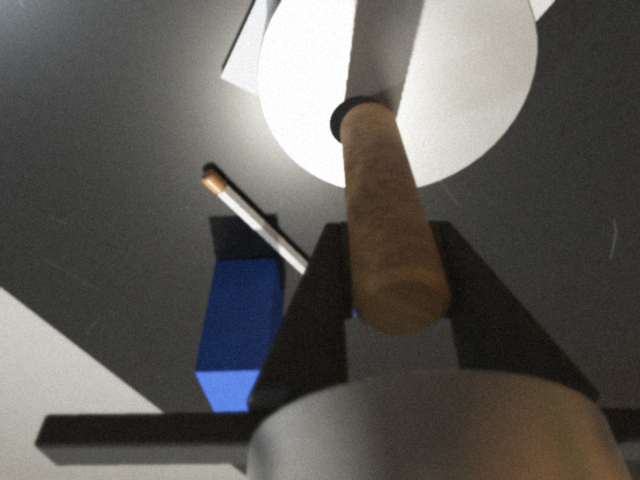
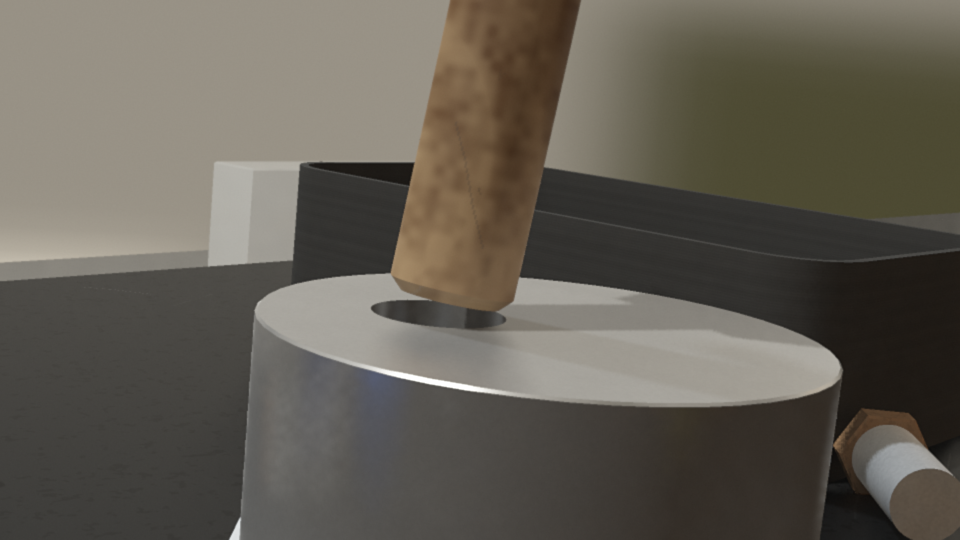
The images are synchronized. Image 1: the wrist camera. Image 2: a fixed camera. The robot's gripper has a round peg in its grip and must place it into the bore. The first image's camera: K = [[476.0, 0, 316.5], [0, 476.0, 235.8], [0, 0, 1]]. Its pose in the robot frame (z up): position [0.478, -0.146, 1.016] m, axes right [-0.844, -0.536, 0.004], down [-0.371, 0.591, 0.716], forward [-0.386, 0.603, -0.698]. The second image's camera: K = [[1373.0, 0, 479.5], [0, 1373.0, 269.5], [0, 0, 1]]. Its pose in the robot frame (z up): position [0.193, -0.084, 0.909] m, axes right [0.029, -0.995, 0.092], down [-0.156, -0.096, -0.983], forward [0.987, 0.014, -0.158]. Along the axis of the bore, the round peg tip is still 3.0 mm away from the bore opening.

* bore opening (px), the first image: (359, 123)
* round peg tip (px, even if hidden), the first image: (368, 127)
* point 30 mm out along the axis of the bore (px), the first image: (365, 175)
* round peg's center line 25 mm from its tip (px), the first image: (374, 161)
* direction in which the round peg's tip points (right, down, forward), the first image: [0.01, -0.60, 0.80]
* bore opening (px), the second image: (438, 313)
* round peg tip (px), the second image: (449, 299)
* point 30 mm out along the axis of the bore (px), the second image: (455, 129)
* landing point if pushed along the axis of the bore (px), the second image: (448, 317)
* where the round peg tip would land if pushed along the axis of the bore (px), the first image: (367, 123)
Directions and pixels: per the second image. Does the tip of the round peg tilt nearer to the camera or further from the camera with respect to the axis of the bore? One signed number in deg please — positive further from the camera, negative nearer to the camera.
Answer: -5
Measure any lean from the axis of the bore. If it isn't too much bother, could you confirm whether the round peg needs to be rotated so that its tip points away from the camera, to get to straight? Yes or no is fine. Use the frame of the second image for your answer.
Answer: Yes
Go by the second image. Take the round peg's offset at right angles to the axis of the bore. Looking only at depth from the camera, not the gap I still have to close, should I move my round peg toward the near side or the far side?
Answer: Toward the far side.
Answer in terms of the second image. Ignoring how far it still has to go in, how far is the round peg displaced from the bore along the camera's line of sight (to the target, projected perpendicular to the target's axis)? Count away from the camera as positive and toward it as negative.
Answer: -2.6 mm
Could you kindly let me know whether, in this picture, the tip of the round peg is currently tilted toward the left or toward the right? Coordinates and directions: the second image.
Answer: The tip is tilted toward the left.
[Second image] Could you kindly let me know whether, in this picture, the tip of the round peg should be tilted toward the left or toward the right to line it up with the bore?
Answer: The tip should be tilted toward the right.
